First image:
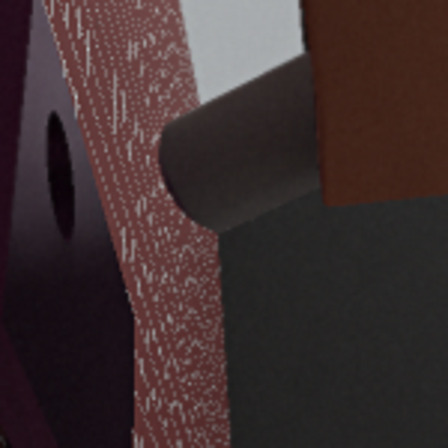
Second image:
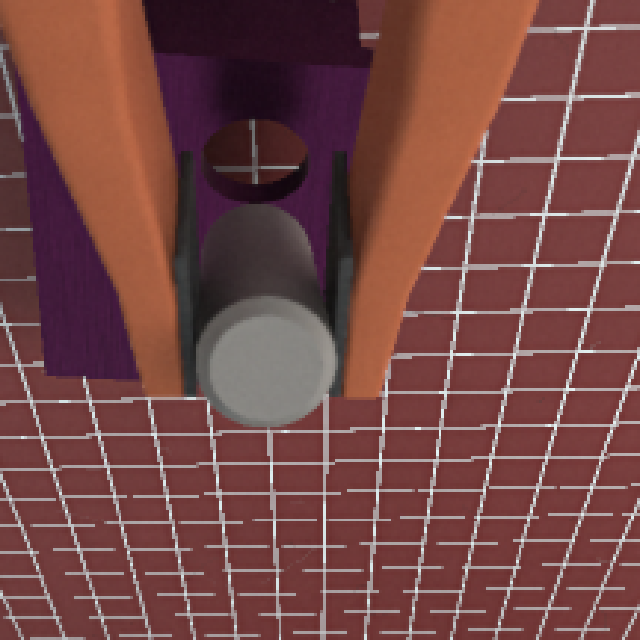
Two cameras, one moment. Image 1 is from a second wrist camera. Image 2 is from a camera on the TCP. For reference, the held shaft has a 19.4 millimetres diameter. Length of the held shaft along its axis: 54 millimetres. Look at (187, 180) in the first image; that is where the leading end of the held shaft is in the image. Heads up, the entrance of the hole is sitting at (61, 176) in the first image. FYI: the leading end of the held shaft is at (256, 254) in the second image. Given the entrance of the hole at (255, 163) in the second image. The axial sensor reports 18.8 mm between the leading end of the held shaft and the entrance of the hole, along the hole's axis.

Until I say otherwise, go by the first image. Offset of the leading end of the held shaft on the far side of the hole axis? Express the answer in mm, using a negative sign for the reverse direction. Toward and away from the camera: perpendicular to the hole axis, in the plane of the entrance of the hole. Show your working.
The first image: tip at (187, 180), hole at (61, 176)
The second image: tip at (256, 254), hole at (255, 163)
Let g be the gap along the axis, d the offset away from the first image's camera, and s the offset downward in the first image
s ≈ 2.8 mm
In the first image it looks 19.2 mm out along the axis: 0.98 g + 0.18 d = 19.2
In the second image it looks 0.2 mm across the axis (right is positive): 0.61 d - 0.79 s = 0.2
Solving: g = 18.9 mm, d = 4.0 mm
=> 4.0
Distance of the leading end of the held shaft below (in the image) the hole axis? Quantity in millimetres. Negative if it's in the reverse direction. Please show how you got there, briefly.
Tip at (187, 180), hole at (61, 176)
Gap along the axis ≈ 18.8 mm
Pushed straight in, it lands at (67, 193)
Its miss has a component of 17.9 px down in the image
Scale that way ≈ 6.43 px/mm
Offset = 17.9 / 6.43 = 2.8 mm
=> 2.8
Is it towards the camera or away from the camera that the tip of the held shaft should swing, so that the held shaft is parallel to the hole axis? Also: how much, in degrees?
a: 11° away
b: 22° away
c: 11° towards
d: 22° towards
d
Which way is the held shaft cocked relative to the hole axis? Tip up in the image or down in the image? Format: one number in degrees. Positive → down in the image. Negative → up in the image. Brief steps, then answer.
Tip at (187, 180)
20 mm back along its center line: (294, 129)
If it were straight, that would be at (313, 167)
The difference has a component of 40.2 px up in the image
At about 6.39 px/mm, that's 40.2 / 6.39 = 6.3 mm
Its back end leans asin(6.3 / 20) = 18° that way, so its tip points down in the image
=> 18
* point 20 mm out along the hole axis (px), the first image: (191, 162)
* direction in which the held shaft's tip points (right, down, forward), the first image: [-0.87, 0.40, 0.30]
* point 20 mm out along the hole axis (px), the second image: (255, 240)
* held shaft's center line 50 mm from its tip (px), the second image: (265, 359)
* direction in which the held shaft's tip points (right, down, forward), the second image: [-0.03, -0.42, 0.91]
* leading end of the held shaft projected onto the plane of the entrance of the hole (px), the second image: (256, 182)
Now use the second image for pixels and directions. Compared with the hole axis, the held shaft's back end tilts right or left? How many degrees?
right, 1°
